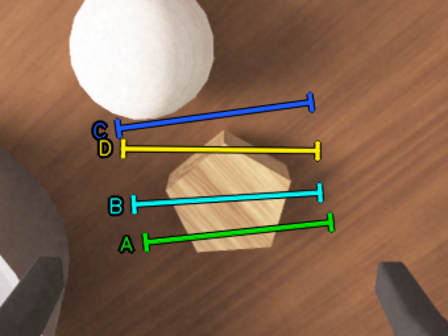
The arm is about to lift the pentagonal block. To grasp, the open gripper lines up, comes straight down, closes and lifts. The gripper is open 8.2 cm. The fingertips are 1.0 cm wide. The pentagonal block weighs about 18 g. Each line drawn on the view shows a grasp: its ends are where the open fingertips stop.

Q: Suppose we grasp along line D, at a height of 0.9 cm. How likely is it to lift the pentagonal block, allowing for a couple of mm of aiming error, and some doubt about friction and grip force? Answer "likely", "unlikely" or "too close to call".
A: unlikely
